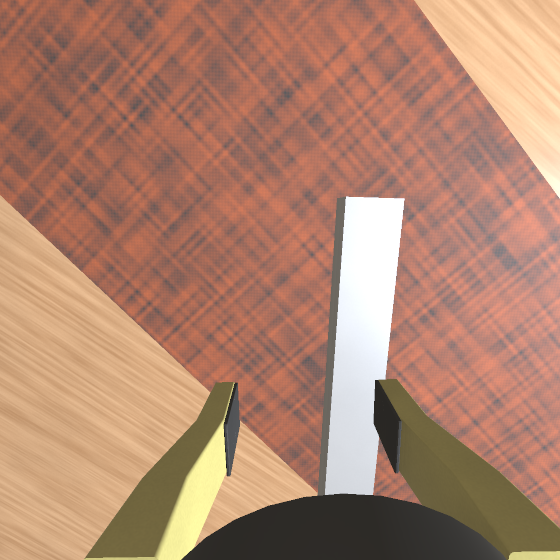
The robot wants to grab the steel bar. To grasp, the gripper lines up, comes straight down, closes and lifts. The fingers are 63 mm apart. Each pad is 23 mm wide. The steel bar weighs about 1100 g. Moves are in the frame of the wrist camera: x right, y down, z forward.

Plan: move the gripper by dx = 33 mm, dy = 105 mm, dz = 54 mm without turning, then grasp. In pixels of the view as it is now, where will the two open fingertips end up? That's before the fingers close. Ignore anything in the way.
[302, 539] and [402, 538]

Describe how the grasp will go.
It swings in the fingers, since they grip too far from its center of mass.

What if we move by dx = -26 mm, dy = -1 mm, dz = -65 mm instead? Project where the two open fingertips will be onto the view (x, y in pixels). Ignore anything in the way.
[115, 486] and [346, 483]

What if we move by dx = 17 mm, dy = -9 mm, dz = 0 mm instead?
[275, 384] and [410, 382]

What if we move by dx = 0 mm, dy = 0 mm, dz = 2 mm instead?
[238, 402] and [371, 400]

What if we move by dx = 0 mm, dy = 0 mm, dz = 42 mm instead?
[247, 377] and [354, 375]

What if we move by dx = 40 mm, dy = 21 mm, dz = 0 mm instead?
[324, 448] and [459, 445]

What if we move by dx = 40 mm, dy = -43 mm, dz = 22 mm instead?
[319, 308] and [437, 306]

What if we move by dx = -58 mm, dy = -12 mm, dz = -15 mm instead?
[98, 387] and [246, 384]
